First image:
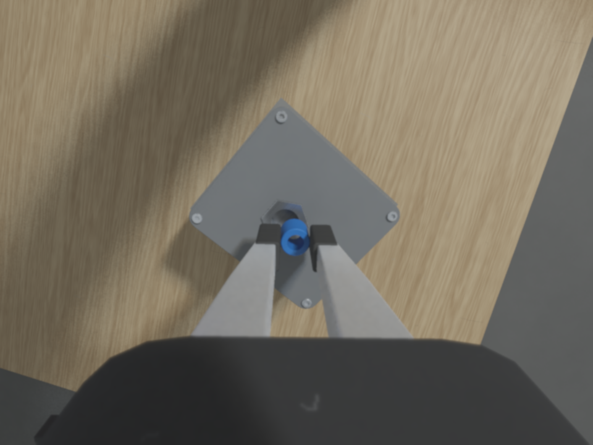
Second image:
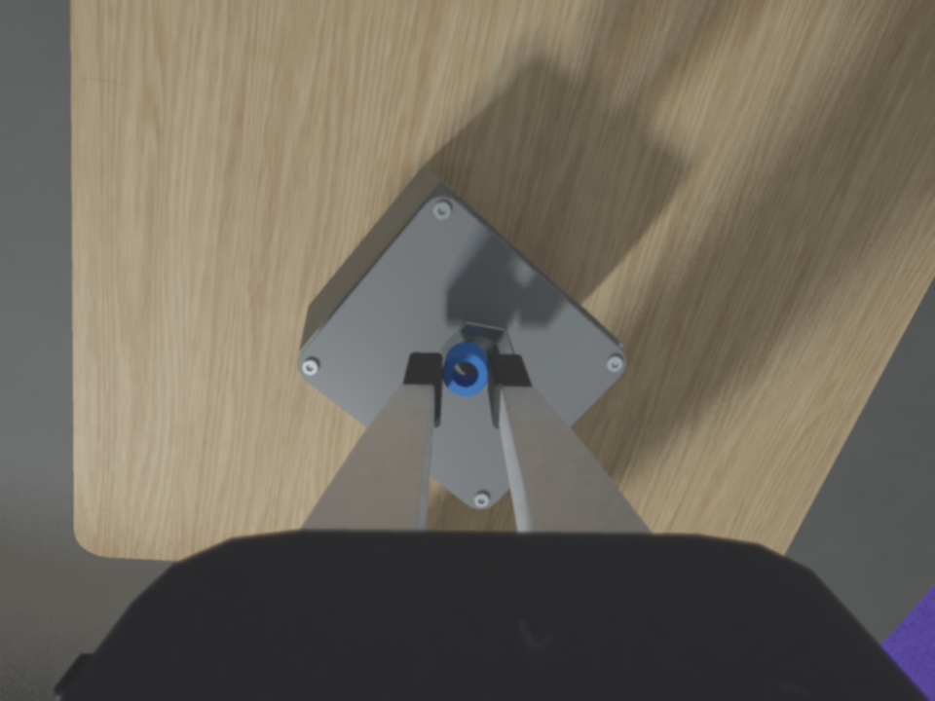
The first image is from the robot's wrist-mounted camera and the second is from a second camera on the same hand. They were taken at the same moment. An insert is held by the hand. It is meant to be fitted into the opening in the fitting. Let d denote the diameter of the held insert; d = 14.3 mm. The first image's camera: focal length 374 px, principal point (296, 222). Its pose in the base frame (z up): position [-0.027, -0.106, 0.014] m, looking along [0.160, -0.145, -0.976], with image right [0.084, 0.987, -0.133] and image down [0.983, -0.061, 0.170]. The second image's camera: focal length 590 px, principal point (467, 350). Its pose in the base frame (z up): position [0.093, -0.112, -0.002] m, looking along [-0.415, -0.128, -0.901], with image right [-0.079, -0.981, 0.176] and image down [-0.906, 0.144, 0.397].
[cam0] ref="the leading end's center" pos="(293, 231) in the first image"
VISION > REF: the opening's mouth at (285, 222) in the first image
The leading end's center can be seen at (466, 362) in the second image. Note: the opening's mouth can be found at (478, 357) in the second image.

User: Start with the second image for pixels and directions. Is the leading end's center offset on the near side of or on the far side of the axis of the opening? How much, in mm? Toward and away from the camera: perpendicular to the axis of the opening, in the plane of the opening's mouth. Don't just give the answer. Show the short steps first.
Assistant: The second image: leading end at (466, 362), opening at (478, 357)
The first image: leading end at (293, 231), opening at (285, 222)
Let g be the gap along the axis, d the offset away from the second image's camera, and s the offset to the right in the second image
s ≈ -4.4 mm
In the second image it looks 1.1 mm out along the axis: 0.29 g + 0.96 d + 0.04 s = 1.1
In the first image it looks 4.6 mm out along the axis: 0.31 g - 0.94 d + 0.12 s = 4.6
Solving: g = 10.7 mm, d = -1.9 mm
=> 1.9 mm to the near side
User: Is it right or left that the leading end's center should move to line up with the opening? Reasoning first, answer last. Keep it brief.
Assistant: Leading end at (466, 362), opening at (478, 357)
Gap along the axis ≈ 10.8 mm
Pushed straight in, it lands at (465, 353)
Its miss has a component of 12.5 px left
Scale that way ≈ 2.87 px/mm
Offset = 12.5 / 2.87 = 4.4 mm
=> right
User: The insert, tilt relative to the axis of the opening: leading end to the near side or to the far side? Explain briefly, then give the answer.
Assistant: If it were straight, the insert would be seen about 17° from end-on
It's seen about 15° from end-on
Its rear end leans 17 - 15 = 2° to the near side, so its leading end points to the far side
=> far side
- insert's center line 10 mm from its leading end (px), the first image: (295, 239)
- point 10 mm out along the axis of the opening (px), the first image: (285, 228)
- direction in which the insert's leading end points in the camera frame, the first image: [-0.06, -0.35, 0.94]
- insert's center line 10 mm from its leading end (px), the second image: (465, 370)
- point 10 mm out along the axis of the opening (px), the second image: (480, 366)
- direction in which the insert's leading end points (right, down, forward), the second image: [0.02, -0.23, 0.97]
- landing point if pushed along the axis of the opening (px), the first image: (293, 225)
